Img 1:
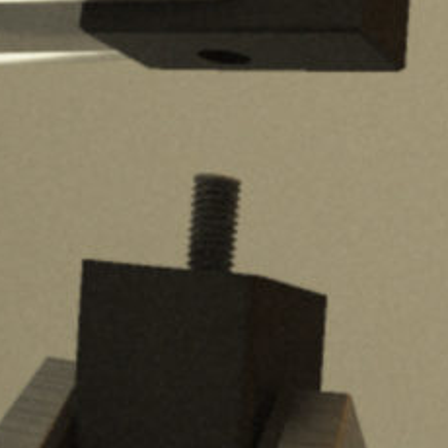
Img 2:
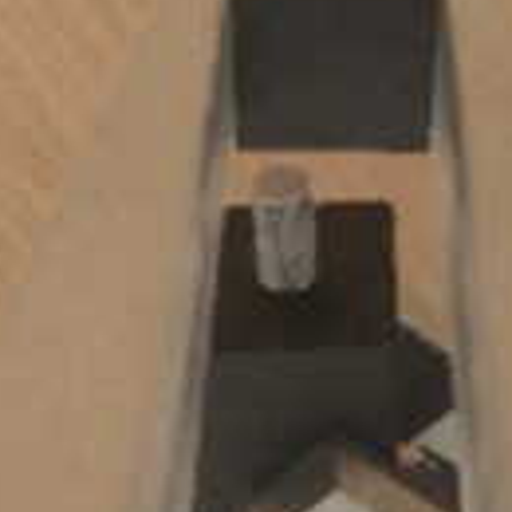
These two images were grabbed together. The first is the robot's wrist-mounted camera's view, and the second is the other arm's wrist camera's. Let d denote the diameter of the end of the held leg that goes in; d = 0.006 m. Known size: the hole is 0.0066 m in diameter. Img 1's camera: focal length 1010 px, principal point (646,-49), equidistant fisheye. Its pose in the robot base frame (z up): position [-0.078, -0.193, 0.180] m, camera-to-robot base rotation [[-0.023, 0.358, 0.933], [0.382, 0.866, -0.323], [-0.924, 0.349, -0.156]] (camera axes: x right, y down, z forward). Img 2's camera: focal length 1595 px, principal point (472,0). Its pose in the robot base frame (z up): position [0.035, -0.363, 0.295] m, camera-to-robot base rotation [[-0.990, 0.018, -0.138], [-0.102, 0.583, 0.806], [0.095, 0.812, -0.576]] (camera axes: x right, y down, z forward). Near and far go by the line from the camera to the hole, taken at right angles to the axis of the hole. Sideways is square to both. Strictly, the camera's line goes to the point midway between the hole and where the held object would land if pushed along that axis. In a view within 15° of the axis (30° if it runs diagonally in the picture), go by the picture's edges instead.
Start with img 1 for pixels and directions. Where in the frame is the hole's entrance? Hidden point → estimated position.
(224,57)
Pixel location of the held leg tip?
(217,178)
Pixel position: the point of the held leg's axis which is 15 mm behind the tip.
(207,307)
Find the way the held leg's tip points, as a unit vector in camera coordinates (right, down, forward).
[-0.01, -0.91, 0.41]
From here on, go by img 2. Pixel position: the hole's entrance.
(317,63)
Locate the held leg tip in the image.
(281,182)
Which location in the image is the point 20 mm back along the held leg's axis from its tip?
(293,331)
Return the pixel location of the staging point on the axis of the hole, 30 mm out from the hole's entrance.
(315,299)
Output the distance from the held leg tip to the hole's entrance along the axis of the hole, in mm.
14
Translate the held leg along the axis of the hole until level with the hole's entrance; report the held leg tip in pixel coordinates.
(280,69)
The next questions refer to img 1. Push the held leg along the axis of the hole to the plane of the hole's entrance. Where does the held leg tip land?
(228,64)
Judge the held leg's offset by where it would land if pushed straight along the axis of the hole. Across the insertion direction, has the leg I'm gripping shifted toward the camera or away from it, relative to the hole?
It has shifted away from the camera.
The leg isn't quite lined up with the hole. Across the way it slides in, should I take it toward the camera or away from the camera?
toward
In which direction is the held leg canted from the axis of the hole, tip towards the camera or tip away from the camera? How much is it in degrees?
3° away
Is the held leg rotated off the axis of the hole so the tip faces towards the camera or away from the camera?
away
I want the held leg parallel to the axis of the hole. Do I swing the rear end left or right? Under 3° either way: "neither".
neither
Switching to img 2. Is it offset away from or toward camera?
Toward
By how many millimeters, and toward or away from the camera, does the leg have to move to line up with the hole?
1 mm away from the camera.
